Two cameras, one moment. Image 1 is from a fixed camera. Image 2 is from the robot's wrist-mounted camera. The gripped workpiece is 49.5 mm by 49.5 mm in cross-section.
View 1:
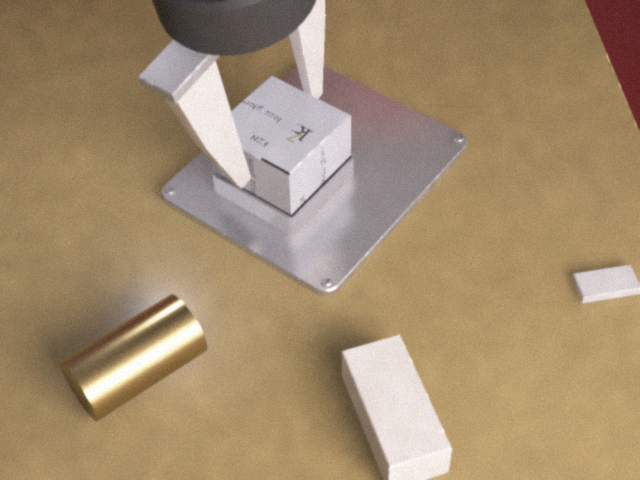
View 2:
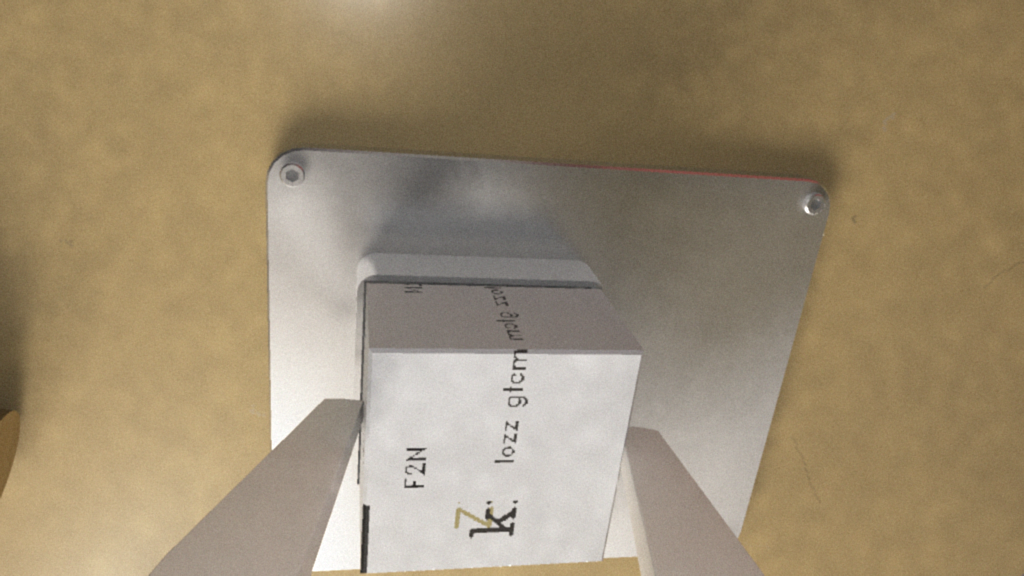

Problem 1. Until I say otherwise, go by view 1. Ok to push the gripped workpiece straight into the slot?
Yes. It's lined up and straight, so slide it straight in.
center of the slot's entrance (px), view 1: (283, 164)
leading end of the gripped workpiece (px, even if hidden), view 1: (282, 163)
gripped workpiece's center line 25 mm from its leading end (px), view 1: (280, 128)
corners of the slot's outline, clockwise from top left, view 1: (212, 173), (275, 115), (352, 156), (292, 217)
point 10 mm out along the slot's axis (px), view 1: (282, 150)
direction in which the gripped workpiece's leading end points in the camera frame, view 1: [0.01, 0.64, 0.77]
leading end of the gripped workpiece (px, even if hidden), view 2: (476, 387)
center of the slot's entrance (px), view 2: (476, 388)
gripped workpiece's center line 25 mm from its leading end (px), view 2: (494, 454)
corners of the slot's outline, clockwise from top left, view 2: (364, 280), (602, 287), (570, 479), (357, 484)
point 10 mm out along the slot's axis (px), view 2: (482, 413)
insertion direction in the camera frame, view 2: [-0.17, -0.40, 0.90]
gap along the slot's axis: 0 mm
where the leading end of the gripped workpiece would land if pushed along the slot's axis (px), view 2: (476, 386)
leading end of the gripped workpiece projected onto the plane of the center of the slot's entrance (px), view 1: (282, 164)
